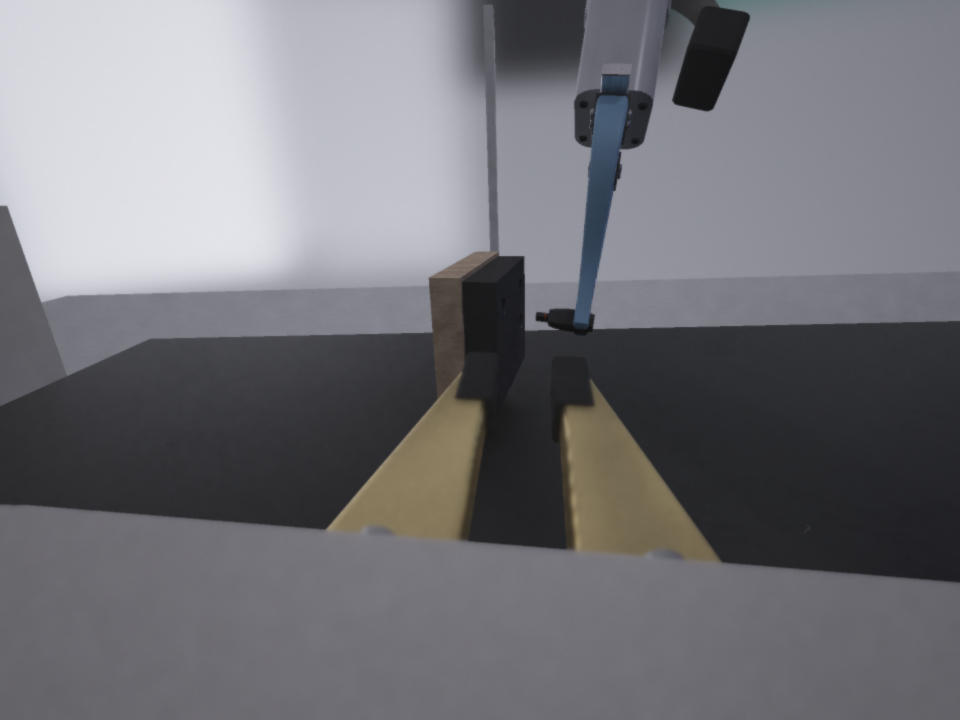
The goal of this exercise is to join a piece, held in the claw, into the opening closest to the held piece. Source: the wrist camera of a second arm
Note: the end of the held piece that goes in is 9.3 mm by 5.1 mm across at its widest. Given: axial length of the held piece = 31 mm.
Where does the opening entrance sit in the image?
(503, 303)
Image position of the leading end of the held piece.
(536, 316)
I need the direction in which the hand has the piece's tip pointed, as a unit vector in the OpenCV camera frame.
[-0.97, -0.14, 0.21]
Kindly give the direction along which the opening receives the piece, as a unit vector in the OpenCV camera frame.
[-0.97, -0.05, 0.24]
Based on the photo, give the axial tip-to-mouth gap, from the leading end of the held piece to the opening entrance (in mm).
19 mm
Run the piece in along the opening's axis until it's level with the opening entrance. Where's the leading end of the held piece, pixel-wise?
(501, 315)
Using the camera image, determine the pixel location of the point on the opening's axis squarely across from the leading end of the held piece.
(537, 304)
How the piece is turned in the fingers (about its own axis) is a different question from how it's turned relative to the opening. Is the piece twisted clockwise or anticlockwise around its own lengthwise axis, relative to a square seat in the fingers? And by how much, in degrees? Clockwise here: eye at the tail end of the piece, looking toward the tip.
Can't tell exactly from this view: somewhere between 19° clockwise and 9° anticlockwise. A closer look or another angle would help.
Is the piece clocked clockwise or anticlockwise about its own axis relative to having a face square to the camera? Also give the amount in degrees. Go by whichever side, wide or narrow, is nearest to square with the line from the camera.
Hard to tell from this view: somewhere between 23° clockwise and 5° anticlockwise. I'd look again from closer, or from another side.
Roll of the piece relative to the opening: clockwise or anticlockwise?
clockwise
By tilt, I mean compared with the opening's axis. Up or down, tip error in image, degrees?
Up 5°
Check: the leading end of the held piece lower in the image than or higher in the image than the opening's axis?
lower
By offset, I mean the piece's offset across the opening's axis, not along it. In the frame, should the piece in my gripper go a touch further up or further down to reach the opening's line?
up
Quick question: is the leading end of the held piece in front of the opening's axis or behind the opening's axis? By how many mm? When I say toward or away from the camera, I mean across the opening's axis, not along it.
Unclear from this view: somewhere between 12 mm in front and 1 mm behind. I'd look again from closer, or from another side.
